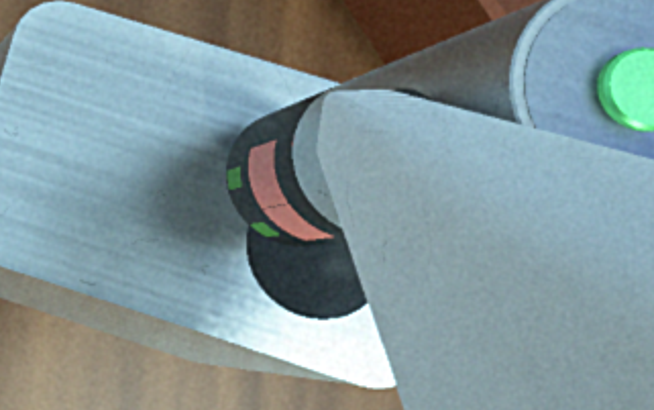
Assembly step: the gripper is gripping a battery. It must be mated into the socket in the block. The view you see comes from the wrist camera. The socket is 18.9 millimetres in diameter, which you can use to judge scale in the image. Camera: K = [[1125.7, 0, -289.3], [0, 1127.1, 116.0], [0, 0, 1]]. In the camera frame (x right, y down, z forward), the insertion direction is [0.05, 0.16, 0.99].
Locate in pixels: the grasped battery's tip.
(296, 178)
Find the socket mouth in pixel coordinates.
(317, 249)
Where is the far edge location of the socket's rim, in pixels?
(386, 237)
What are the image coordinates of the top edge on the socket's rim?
(299, 181)
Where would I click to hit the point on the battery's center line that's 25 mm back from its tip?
(387, 154)
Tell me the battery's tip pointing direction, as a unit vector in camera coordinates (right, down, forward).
[0.10, 0.16, 0.98]
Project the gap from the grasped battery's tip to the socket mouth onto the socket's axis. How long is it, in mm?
4.5 mm
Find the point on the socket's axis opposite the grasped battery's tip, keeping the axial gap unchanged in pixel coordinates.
(333, 247)
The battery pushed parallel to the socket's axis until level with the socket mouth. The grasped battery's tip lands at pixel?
(281, 181)
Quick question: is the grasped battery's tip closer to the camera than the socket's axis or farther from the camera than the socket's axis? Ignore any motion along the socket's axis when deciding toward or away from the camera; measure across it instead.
closer
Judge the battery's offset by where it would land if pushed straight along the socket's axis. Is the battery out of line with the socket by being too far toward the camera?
Yes
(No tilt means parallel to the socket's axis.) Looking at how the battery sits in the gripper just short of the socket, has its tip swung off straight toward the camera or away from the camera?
Its tip has swung 3° away from the camera.
